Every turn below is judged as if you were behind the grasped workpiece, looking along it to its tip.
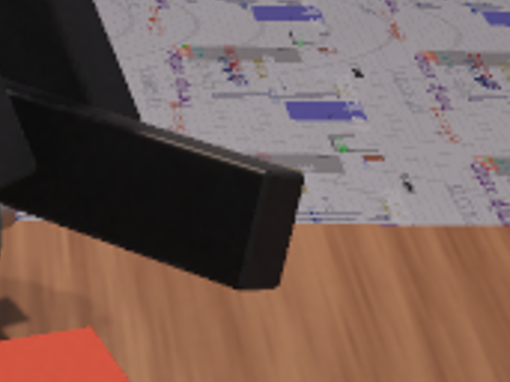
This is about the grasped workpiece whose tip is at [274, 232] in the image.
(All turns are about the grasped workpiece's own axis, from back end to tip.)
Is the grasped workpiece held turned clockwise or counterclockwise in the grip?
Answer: Counterclockwise

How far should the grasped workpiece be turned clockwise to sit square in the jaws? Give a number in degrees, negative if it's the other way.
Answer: 20
